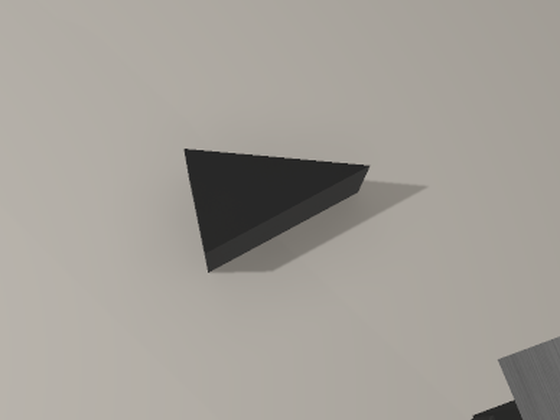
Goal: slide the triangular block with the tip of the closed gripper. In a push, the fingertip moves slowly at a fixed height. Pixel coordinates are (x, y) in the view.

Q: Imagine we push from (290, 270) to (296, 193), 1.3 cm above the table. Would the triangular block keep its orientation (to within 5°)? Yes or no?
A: No
